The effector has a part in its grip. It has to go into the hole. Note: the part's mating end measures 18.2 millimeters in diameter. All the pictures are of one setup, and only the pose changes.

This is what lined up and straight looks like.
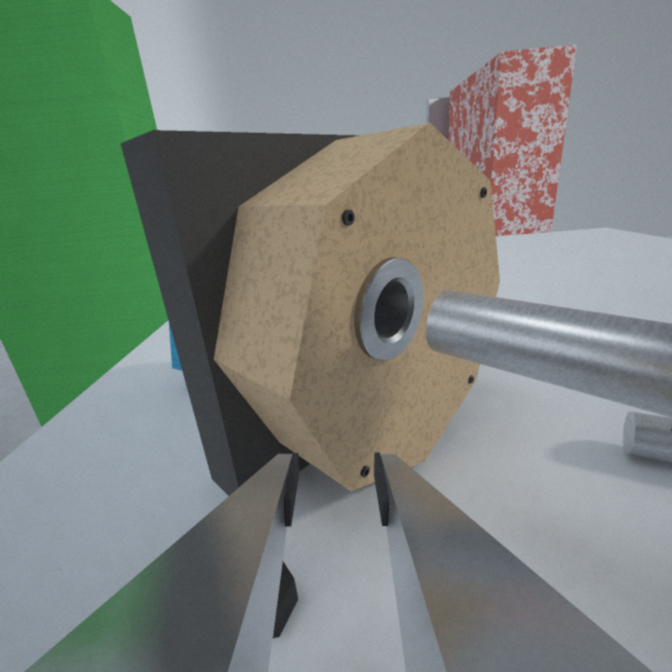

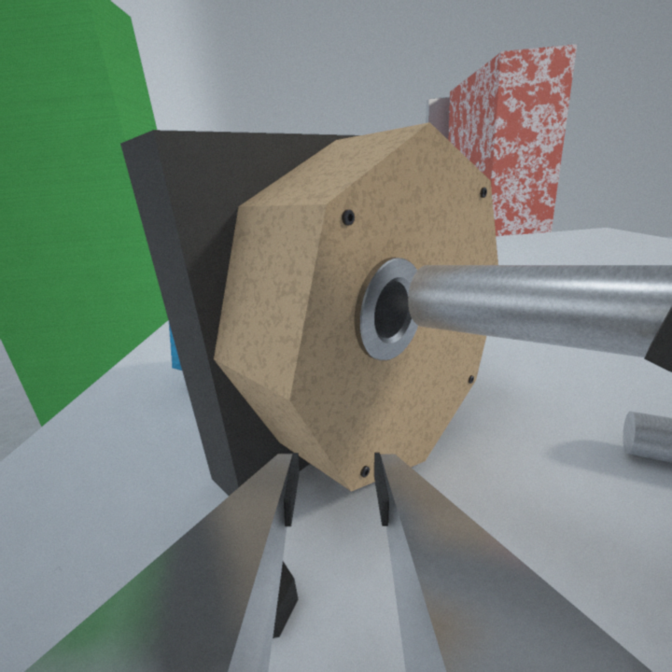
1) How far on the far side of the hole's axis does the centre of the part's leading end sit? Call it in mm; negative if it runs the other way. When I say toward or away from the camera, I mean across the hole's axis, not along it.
-1.9
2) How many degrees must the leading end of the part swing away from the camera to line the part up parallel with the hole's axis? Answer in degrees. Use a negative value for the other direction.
-2
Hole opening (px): [395, 310]

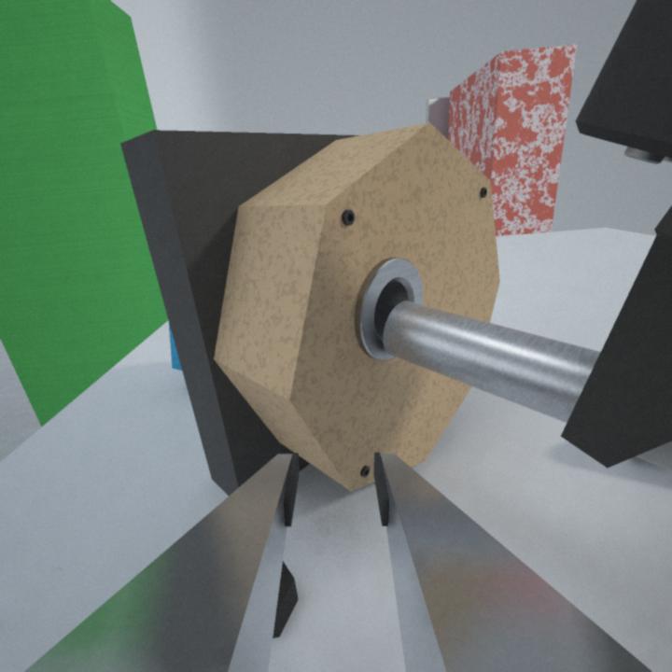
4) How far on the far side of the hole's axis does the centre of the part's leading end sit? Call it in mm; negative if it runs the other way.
2.3
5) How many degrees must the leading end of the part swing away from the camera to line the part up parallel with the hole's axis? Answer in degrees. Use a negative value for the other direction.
2
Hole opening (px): [395, 310]

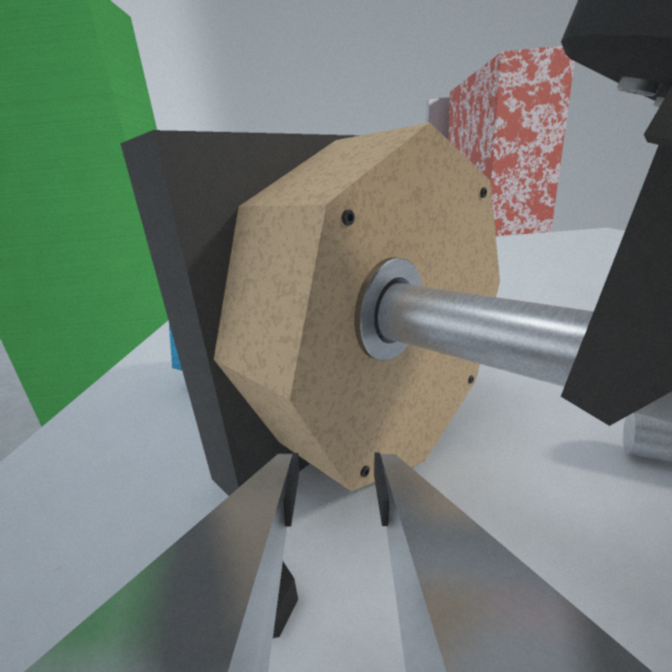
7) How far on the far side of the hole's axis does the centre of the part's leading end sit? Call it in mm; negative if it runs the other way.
-0.1
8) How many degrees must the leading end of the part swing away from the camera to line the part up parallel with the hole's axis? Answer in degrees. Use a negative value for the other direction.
0
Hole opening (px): [395, 310]

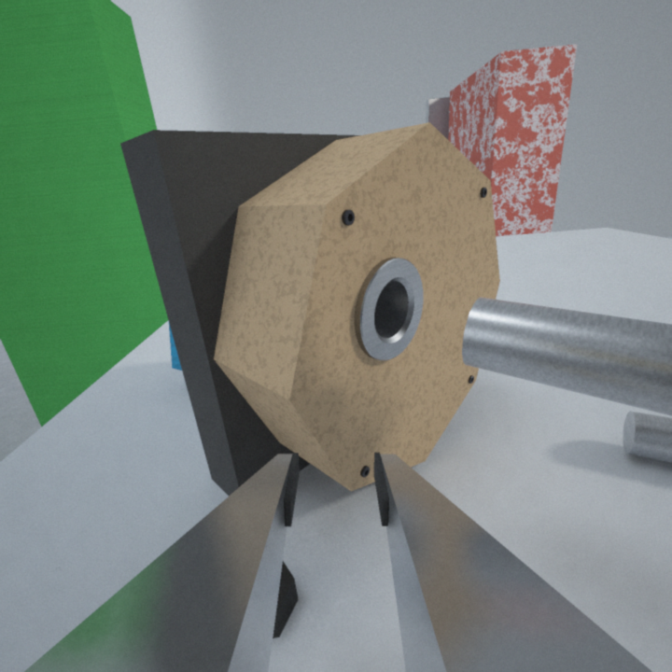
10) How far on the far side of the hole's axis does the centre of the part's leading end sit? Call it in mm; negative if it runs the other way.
-3.3
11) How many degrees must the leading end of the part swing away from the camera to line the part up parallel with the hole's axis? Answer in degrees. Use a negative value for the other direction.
8
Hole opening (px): [395, 310]

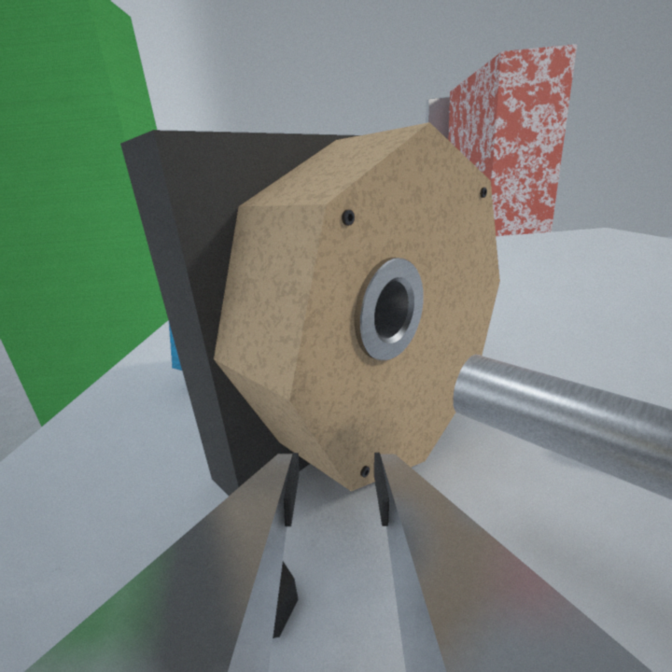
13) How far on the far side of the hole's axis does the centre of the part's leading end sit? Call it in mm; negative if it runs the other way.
9.0
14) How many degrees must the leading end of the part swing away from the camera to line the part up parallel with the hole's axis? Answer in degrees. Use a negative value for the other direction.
1
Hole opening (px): [395, 310]
